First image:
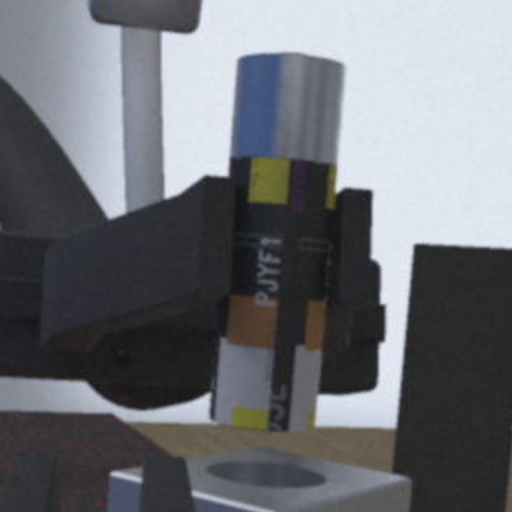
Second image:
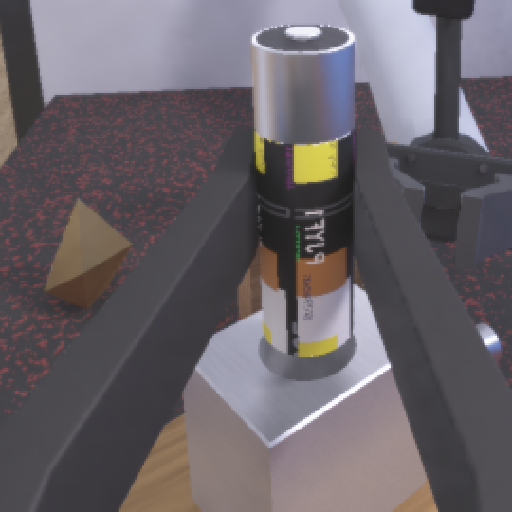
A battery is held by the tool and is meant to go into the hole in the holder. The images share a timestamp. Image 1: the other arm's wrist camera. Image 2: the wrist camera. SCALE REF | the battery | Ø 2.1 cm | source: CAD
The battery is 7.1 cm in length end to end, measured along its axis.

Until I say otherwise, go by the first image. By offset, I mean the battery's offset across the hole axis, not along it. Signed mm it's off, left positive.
1.8 mm
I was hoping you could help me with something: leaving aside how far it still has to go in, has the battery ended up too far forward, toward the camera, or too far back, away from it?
back
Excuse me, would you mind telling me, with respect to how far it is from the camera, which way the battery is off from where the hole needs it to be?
Too far from the camera
